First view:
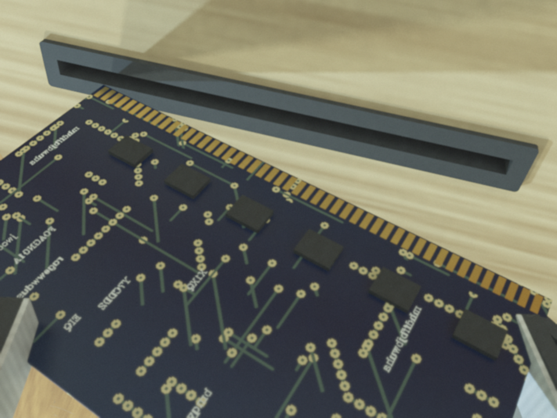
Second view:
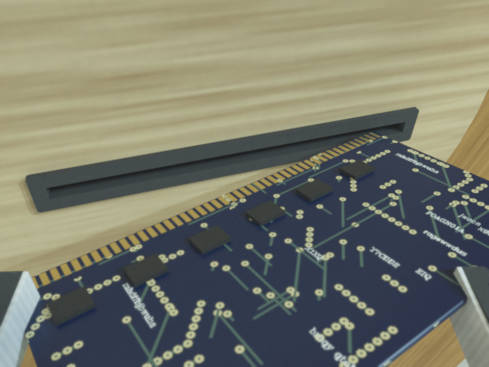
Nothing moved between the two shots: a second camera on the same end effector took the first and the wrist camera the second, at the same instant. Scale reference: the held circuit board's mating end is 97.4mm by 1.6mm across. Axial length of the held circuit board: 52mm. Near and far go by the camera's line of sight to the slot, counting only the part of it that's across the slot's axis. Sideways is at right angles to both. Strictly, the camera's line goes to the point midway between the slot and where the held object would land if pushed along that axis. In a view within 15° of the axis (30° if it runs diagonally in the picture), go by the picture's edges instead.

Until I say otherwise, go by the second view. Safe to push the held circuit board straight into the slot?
Not yet. Swing the held circuit board's tail end 19.2° left and 3.6° away from the camera, pivoting on its leading end. Shift the held circuit board 7.6 mm right and 5.5 mm away from the camera. Then push it straight in.
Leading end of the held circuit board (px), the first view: [292, 177]
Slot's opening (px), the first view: [270, 114]
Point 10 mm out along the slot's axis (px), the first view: [257, 139]
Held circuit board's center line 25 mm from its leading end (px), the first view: [213, 271]
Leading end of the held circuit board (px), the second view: [228, 195]
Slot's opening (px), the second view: [244, 157]
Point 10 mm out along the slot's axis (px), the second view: [256, 180]
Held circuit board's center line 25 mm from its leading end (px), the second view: [299, 250]
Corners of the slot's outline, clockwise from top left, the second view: [48, 187], [403, 122], [400, 132], [52, 198]
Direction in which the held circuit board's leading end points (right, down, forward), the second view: [-0.57, -0.41, 0.71]
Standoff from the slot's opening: 15.8 mm
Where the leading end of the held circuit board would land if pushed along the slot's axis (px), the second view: [211, 155]
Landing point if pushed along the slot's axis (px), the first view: [310, 133]
